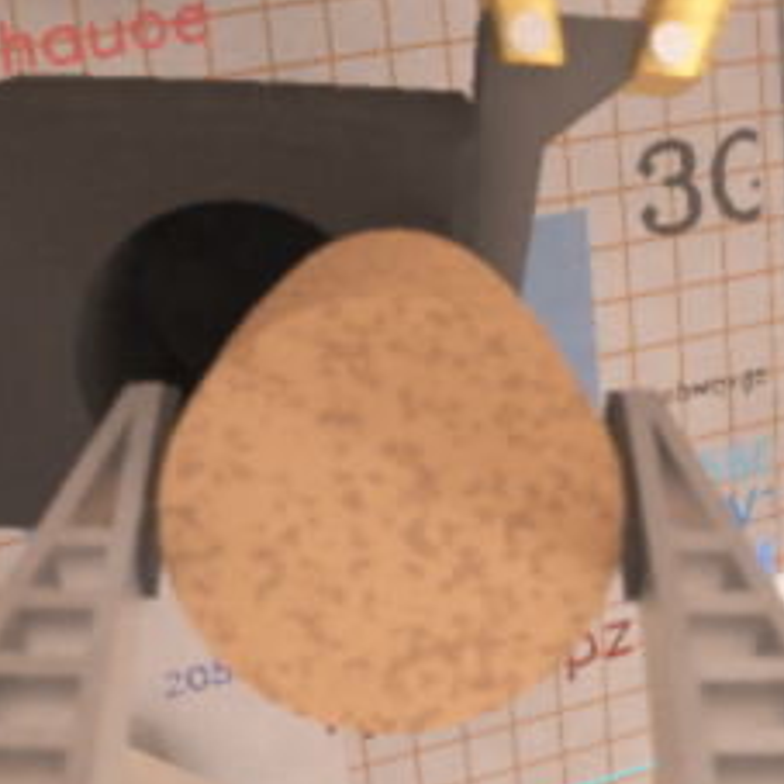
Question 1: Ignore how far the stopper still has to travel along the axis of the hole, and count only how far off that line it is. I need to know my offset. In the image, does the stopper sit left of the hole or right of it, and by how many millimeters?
Right of it, 16.2 mm
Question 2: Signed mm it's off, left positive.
-16.2 mm
